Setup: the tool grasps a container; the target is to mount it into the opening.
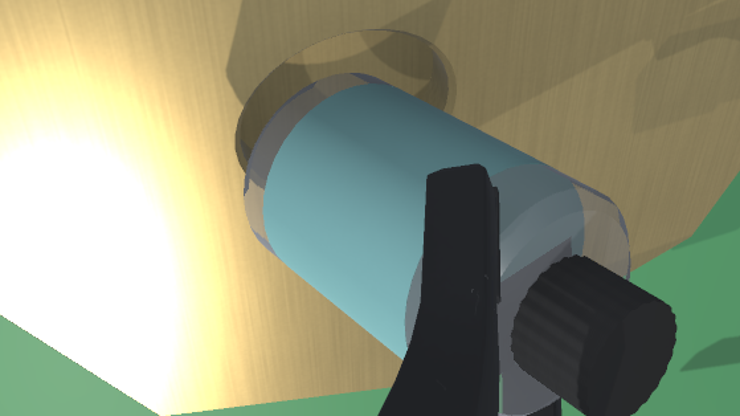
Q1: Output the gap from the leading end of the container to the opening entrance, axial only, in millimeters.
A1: 5.7

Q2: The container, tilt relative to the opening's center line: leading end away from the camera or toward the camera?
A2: Away

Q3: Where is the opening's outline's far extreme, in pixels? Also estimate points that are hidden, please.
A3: (376, 182)

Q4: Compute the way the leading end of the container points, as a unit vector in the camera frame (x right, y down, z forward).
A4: [-0.66, -0.29, 0.69]

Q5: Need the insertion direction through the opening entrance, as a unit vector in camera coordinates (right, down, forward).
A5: [-0.40, -0.63, 0.66]

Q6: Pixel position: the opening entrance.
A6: (350, 120)

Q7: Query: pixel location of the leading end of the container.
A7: (326, 163)

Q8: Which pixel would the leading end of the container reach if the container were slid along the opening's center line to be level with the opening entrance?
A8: (315, 138)

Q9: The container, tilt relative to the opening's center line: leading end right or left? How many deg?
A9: 22° left

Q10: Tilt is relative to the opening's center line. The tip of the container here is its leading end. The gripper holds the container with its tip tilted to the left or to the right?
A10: The tip is tilted to the left.

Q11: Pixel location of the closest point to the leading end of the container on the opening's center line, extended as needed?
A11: (361, 145)

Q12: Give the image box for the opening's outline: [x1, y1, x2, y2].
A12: [241, 35, 450, 196]

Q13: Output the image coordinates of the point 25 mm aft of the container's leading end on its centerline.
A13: (427, 229)

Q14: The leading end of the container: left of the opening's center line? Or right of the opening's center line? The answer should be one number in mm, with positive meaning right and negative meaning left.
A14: -6.1

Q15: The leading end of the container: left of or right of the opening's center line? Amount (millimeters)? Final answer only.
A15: 6.1 mm left
